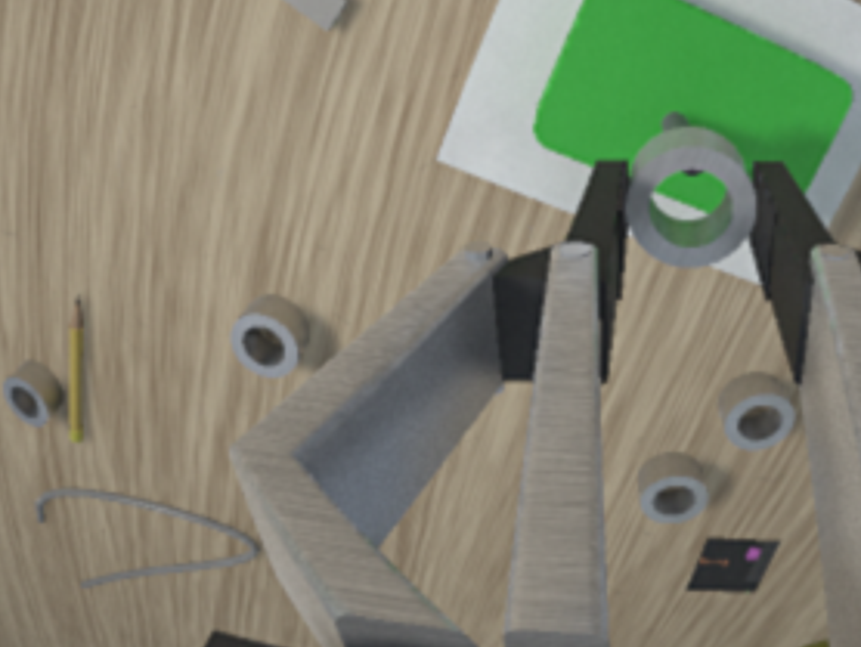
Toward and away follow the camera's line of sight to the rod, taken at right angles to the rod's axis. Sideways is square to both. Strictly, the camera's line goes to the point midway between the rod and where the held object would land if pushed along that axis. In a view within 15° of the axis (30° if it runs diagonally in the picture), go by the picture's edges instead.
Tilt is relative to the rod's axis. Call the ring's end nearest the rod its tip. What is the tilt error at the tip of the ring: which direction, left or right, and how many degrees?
Right, 6°
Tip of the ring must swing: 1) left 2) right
1
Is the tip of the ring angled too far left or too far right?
Too far right
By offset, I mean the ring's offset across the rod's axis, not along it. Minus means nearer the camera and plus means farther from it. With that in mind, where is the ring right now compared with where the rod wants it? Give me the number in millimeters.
+2.1 mm
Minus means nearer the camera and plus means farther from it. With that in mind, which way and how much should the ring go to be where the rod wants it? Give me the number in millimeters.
-2.1 mm
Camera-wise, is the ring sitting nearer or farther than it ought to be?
farther
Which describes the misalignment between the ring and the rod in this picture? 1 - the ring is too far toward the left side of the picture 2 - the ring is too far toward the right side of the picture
1
